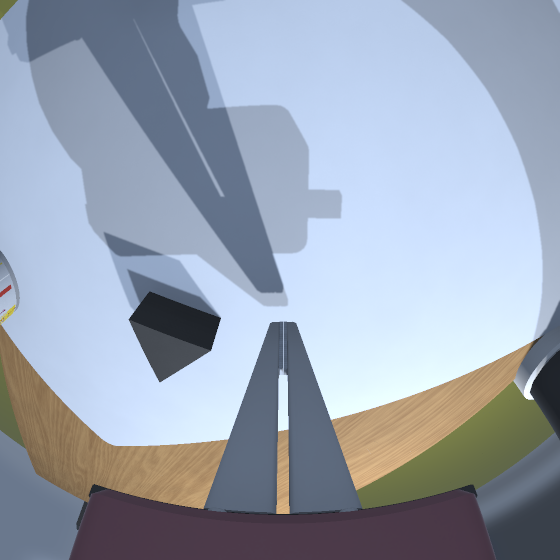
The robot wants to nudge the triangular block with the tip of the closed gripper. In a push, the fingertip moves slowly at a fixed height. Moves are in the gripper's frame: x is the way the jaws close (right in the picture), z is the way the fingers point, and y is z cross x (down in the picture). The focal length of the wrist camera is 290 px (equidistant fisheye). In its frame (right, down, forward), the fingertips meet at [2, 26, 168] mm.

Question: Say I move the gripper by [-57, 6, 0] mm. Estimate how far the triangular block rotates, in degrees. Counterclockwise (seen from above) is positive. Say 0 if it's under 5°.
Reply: 0

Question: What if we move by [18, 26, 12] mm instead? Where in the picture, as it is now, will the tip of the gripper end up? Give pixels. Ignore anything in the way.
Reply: [310, 344]
